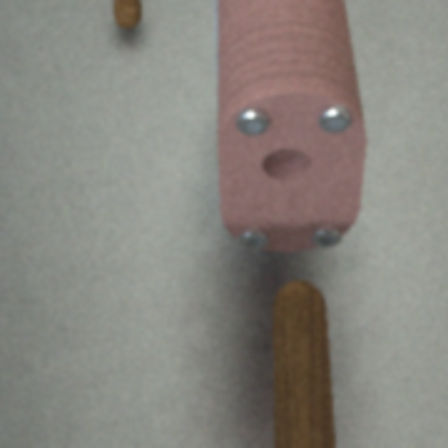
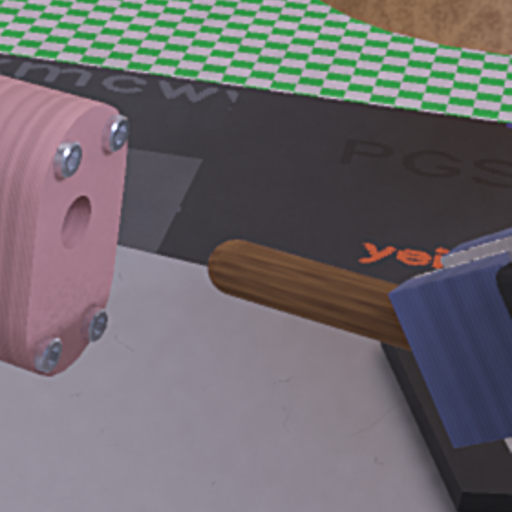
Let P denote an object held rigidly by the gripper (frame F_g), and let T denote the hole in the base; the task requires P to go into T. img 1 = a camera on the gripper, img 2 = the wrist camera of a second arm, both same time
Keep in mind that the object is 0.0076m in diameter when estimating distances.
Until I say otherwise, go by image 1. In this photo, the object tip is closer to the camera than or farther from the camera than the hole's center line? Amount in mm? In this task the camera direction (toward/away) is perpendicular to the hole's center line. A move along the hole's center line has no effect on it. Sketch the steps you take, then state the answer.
Image 1: tip at (298, 284), hole at (286, 164)
Image 2: tip at (211, 260), hole at (76, 222)
Let g be the gap along the axis, d the offset away from image 1's camera, and s the offset to the right in image 1
s ≈ 0.5 mm
In image 1 it looks 16.3 mm out along the axis: 0.8 g + 0.6 d = 16.3
In image 2 it looks -0.5 mm across the axis (down is positive): 0.87 d - 0.5 s = -0.5
Solving: g = 20.6 mm, d = -0.3 mm
Final answer: closer, 0.3 mm

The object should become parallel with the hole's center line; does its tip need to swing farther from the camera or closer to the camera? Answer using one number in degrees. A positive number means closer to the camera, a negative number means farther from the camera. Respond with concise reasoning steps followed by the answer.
If it were straight, the object would be seen about 59° from end-on
It's seen about 57° from end-on
Its rear end leans 59 - 57 = 2° closer to the camera, so its tip points farther from the camera
Final answer: 2

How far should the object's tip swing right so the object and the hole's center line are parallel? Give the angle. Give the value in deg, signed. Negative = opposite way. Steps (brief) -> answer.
Tip at (298, 284)
10 mm back along its center line: (301, 354)
If it were straight, that would be at (304, 355)
The difference has a component of 2.5 px left
At about 7.5 px/mm, that's 2.5 / 7.5 = 0.3 mm
Its rear end leans asin(0.3 / 10) = 2° that way, so its tip points right
Final answer: -2
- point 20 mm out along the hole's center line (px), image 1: (294, 281)
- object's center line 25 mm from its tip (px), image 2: (386, 312)
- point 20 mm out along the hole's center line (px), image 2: (205, 262)
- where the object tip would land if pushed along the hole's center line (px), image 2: (78, 219)
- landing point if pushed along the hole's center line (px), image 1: (289, 163)

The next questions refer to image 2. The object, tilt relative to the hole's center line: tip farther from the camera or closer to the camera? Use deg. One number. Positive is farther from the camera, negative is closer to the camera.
3

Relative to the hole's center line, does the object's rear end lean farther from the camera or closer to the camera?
closer
